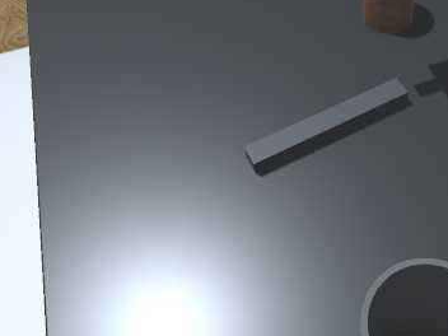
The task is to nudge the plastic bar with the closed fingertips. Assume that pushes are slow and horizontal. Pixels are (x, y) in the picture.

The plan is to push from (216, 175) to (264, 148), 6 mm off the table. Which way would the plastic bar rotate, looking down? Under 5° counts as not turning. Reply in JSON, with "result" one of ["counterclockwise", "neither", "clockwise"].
{"result": "neither"}
